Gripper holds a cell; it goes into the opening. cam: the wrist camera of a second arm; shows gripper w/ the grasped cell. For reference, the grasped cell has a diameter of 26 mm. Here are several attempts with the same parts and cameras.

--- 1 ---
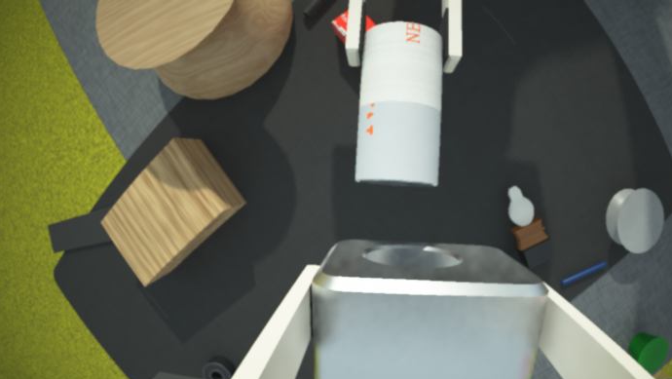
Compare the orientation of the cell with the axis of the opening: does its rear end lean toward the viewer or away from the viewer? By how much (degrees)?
5° away
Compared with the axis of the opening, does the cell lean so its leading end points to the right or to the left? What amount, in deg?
0°
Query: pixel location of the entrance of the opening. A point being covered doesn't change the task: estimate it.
(412, 254)

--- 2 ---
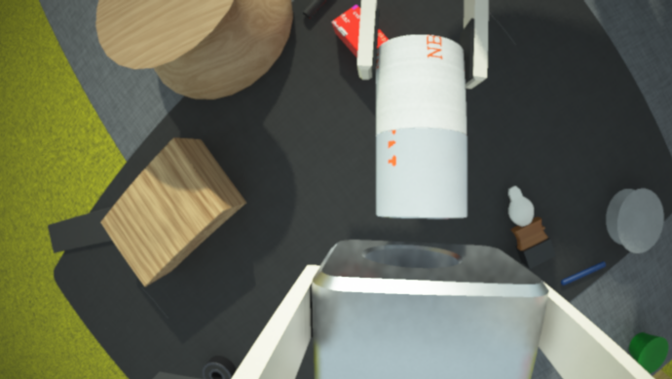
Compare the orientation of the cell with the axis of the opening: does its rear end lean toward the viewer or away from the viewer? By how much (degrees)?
5° away
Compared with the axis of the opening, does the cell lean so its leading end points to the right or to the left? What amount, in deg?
3° right
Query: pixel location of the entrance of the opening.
(412, 254)

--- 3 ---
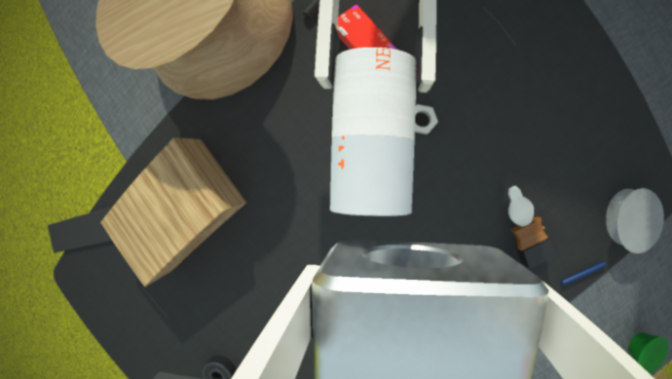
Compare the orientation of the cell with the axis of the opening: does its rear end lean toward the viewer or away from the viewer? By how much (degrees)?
1° away
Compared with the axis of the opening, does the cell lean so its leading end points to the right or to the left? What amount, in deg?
0°
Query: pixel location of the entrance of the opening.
(412, 254)

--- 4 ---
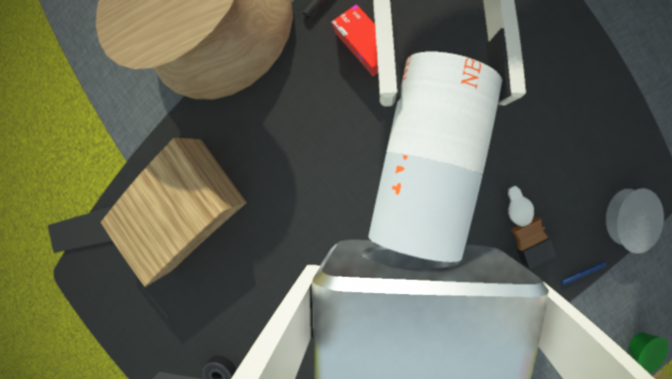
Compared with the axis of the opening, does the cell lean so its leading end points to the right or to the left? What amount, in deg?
10° left
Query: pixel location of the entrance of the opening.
(412, 254)

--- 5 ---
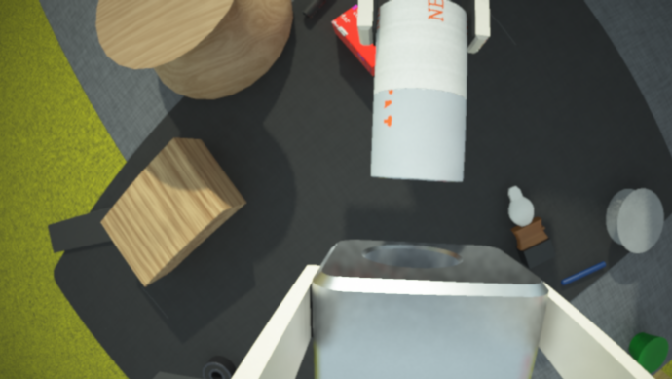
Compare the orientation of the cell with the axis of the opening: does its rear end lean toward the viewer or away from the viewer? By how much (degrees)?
0°
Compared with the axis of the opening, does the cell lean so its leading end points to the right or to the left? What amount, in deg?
0°
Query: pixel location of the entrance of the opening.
(412, 254)
